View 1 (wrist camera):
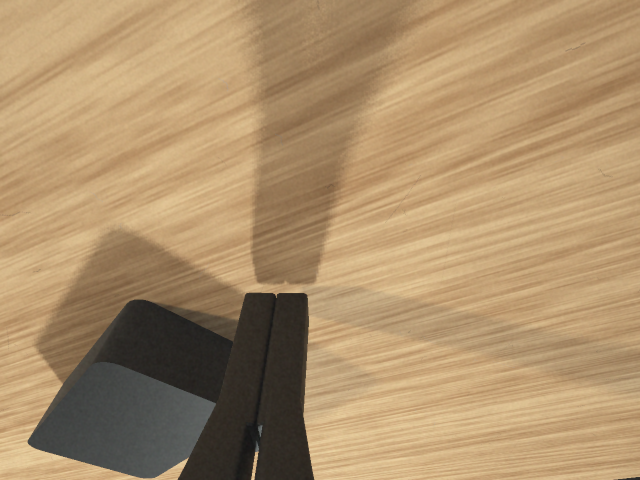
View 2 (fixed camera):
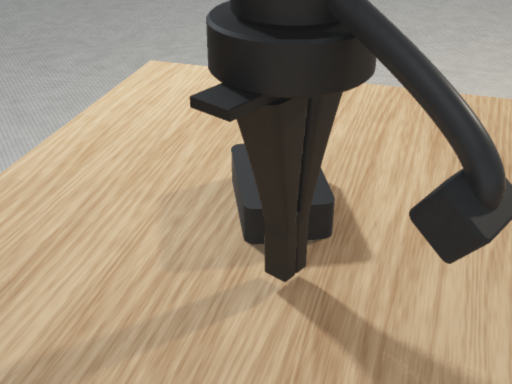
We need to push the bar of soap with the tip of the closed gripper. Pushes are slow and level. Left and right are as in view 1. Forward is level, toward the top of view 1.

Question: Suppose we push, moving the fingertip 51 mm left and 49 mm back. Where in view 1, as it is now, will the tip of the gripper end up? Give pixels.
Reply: (168, 381)

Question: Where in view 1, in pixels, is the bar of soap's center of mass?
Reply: (143, 400)

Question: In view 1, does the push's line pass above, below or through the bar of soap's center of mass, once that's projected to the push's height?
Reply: Through it

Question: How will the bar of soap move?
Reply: It slides along with almost no turn.

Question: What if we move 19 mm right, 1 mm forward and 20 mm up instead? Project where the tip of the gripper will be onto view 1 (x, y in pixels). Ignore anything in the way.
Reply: (334, 357)

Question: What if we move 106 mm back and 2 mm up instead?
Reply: (292, 445)
